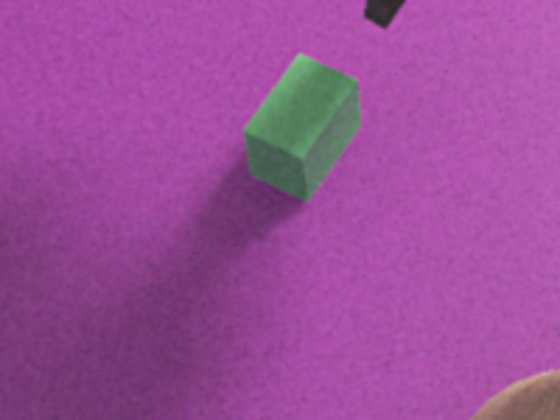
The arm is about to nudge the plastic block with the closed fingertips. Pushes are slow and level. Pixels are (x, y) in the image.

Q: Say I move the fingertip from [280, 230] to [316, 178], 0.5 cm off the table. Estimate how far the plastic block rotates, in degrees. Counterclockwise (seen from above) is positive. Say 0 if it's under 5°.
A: 21
